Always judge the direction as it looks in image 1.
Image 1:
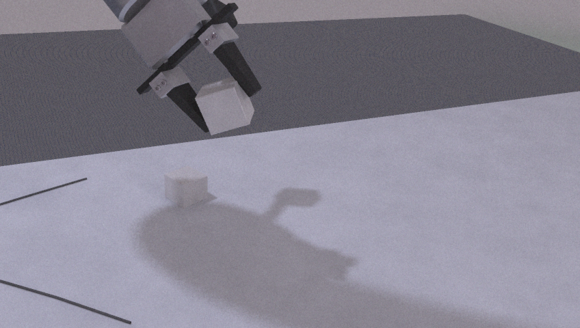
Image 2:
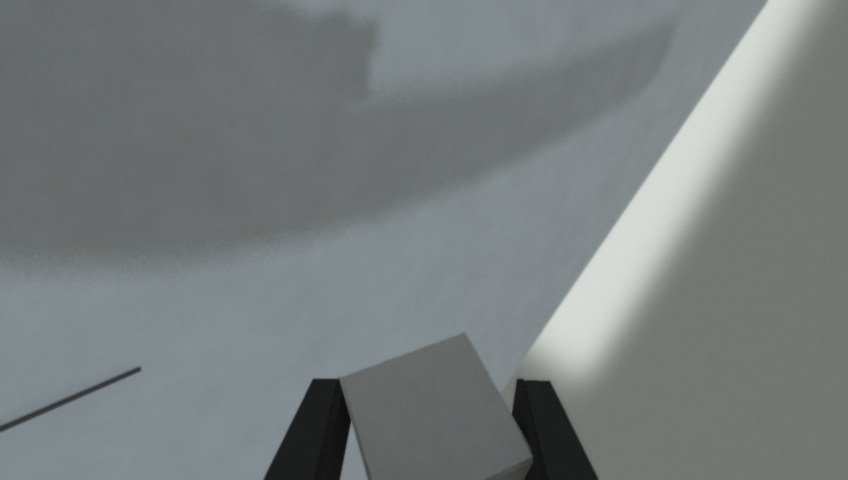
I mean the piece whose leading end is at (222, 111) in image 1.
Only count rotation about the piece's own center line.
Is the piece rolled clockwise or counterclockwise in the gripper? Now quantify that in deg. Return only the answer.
Clockwise, 23 deg
